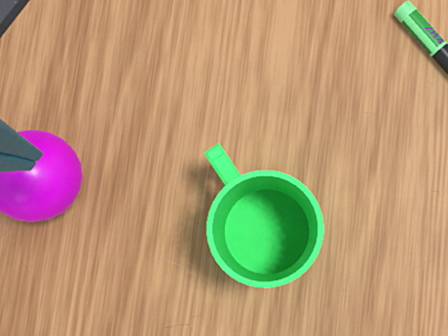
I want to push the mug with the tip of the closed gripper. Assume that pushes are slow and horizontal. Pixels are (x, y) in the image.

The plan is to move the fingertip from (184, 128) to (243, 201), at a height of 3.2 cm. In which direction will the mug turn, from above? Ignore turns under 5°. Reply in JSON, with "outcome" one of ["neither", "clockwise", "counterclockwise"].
{"outcome": "neither"}
